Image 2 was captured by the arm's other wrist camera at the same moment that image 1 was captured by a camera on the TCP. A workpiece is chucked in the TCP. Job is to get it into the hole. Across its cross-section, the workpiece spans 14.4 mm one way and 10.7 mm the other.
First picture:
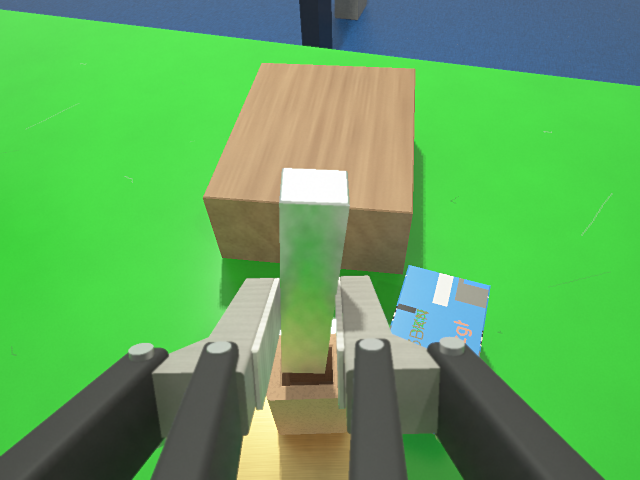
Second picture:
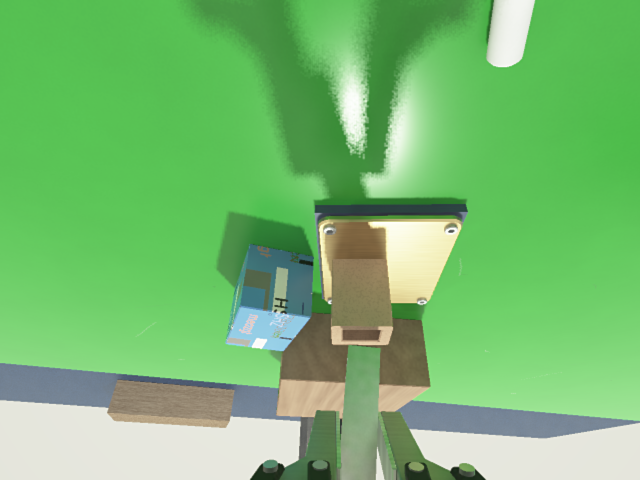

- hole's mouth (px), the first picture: [307, 365]
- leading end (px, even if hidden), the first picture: [303, 358]
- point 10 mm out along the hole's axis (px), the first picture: [305, 352]
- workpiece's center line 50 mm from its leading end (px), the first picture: [309, 270]
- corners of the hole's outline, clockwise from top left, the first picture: [282, 347], [331, 346], [333, 383], [281, 385]
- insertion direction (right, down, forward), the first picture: [0.04, 0.65, 0.76]
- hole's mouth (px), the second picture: [361, 336]
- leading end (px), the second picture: [363, 349]
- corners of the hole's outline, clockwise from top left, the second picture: [342, 330], [381, 330], [378, 341], [342, 341]
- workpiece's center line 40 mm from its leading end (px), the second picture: [358, 446]
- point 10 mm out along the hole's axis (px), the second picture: [361, 356]
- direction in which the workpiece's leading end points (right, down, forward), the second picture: [0.11, -0.82, 0.56]
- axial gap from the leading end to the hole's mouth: 6.7 mm
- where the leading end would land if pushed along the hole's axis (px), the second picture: [363, 335]
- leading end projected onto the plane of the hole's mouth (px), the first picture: [304, 367]
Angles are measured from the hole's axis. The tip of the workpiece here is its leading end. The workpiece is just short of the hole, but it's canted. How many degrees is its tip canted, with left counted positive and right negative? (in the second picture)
-6°
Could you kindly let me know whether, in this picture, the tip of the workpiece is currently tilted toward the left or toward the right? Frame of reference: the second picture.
The tip is tilted toward the right.
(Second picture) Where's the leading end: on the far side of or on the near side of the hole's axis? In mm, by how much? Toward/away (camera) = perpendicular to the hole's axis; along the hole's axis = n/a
near side, 0.7 mm
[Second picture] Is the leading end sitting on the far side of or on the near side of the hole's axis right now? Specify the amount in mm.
near side, 0.7 mm
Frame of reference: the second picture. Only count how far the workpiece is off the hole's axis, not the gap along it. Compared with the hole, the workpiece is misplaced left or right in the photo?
Right
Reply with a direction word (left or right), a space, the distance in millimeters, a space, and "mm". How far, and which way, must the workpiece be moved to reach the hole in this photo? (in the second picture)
left 1.0 mm
